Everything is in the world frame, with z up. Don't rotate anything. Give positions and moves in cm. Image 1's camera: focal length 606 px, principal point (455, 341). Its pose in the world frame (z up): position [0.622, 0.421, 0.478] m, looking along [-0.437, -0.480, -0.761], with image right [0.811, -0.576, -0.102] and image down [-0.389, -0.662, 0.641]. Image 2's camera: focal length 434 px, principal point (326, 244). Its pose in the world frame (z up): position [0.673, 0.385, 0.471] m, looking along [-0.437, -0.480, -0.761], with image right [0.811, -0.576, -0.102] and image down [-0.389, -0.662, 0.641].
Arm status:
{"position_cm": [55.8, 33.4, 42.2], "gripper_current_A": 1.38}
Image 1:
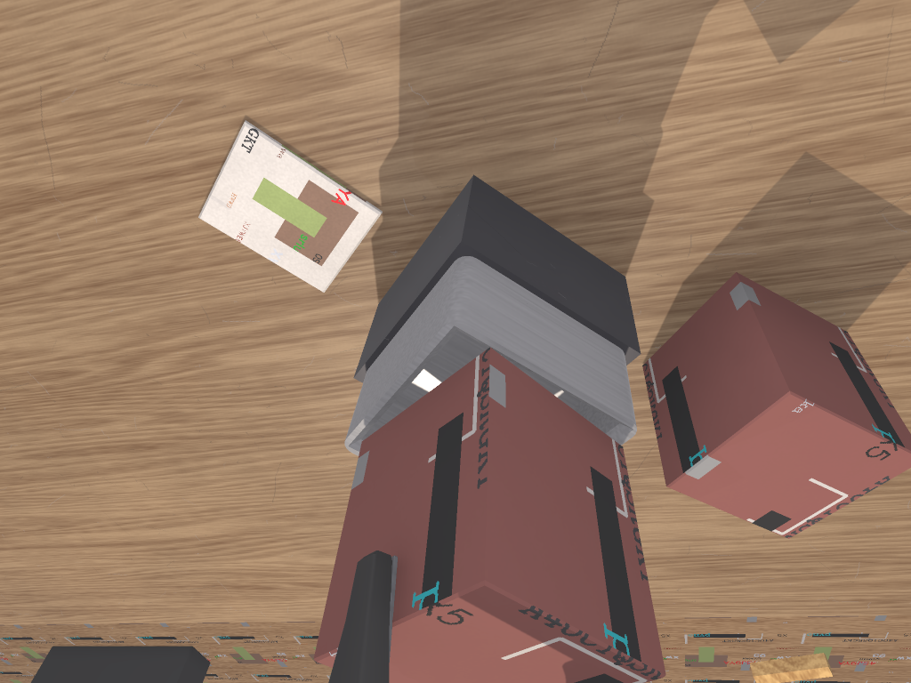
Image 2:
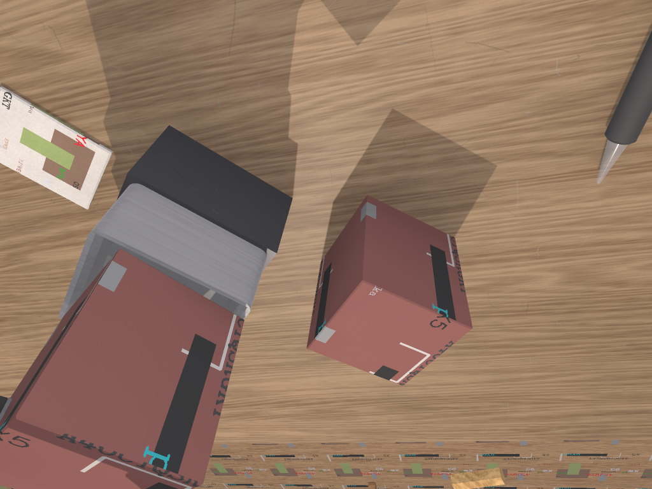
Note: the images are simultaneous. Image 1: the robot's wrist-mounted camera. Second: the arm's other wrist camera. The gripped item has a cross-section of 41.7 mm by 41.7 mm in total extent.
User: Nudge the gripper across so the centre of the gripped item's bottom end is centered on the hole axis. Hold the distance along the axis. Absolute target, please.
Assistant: [55.6, 33.5, 42.2]
